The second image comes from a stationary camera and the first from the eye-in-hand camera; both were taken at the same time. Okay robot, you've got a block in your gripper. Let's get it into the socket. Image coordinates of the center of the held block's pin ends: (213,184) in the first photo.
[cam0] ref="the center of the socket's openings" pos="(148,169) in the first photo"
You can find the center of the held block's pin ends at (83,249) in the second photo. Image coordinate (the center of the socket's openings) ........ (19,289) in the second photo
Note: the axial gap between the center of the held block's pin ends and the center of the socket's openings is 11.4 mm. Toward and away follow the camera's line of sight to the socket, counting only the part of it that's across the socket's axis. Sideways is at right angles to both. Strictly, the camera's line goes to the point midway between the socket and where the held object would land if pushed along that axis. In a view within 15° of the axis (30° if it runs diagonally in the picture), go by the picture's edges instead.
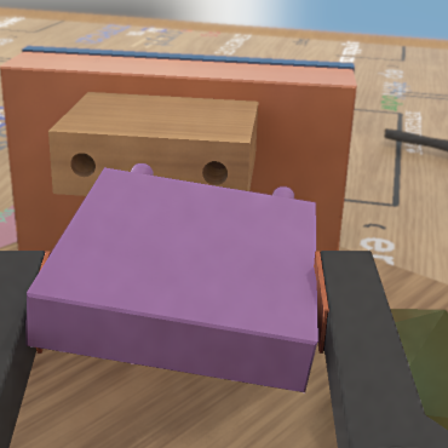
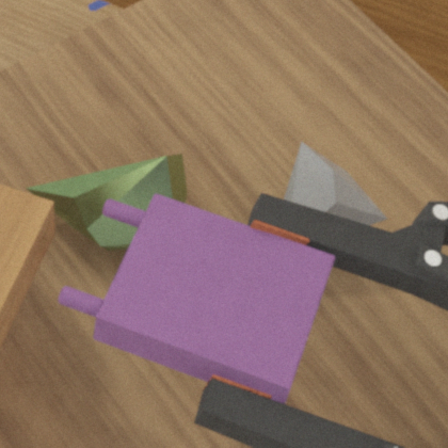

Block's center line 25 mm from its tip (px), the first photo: (199,234)
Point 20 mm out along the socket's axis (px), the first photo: (132,200)
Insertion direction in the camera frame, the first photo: [0.09, -0.45, 0.89]
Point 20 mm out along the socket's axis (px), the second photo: (91,313)
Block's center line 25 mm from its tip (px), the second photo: (172,281)
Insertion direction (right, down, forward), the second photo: [-0.93, -0.29, 0.24]
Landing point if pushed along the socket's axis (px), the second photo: (44,236)
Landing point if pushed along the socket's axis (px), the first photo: (218,167)
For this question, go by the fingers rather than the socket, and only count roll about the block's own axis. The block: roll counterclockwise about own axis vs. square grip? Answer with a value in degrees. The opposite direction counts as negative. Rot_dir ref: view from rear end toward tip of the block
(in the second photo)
-8
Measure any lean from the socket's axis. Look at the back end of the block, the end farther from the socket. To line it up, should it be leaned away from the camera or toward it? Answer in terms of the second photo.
Toward it
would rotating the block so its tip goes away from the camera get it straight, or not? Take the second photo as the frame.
yes
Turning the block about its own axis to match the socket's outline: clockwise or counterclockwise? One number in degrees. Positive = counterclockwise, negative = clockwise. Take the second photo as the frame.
6
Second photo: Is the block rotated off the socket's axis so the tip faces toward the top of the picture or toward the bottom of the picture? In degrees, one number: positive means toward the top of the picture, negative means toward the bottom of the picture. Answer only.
1
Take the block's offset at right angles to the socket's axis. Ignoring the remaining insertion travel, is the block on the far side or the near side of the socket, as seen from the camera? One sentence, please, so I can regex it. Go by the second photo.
It is on the far side.
